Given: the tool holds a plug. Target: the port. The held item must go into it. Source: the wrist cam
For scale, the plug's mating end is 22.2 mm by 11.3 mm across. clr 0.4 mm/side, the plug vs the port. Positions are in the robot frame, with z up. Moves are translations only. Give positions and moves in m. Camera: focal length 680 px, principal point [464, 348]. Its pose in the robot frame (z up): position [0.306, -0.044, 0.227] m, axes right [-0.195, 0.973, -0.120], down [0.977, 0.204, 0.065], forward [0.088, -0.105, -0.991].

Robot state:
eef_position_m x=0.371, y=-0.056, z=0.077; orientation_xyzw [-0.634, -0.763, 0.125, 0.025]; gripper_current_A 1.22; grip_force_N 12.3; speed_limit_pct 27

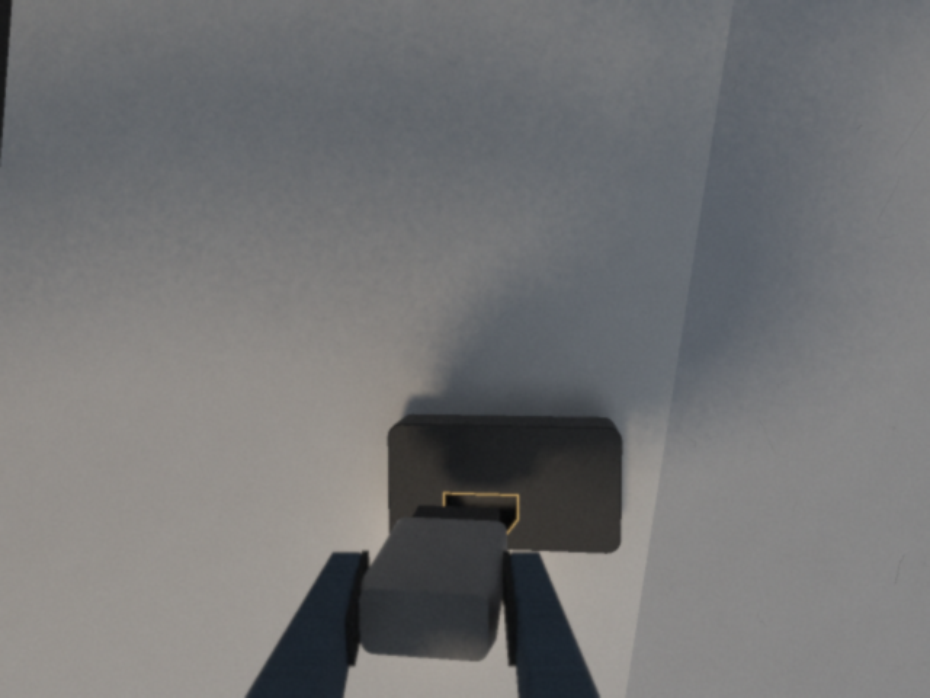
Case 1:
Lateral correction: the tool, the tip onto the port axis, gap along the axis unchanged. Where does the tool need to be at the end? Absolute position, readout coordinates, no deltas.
x=0.375, y=-0.052, z=0.077
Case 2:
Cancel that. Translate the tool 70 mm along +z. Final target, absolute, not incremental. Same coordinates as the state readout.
x=0.371, y=-0.056, z=0.147
